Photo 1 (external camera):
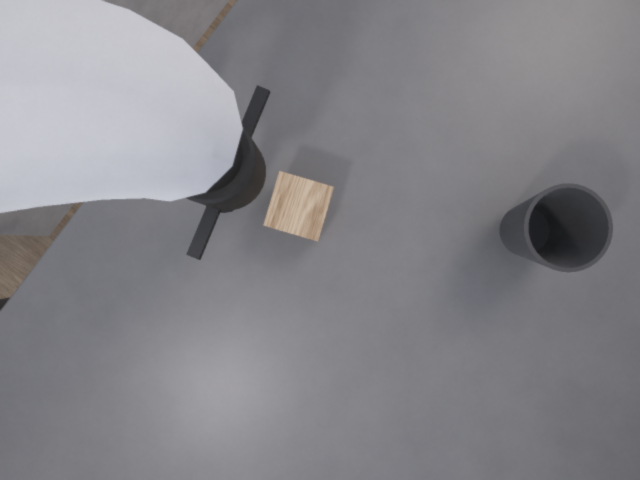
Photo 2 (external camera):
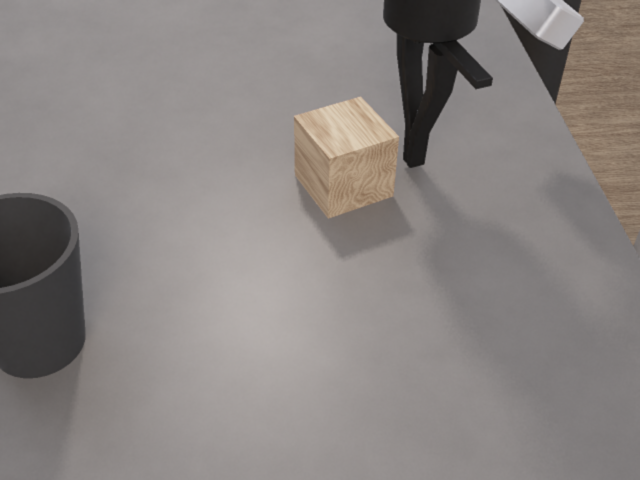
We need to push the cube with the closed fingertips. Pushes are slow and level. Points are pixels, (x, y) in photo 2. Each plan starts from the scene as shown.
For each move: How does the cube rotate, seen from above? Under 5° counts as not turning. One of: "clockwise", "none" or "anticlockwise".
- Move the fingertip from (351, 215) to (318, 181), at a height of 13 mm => clockwise
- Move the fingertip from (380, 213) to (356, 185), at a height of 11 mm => none
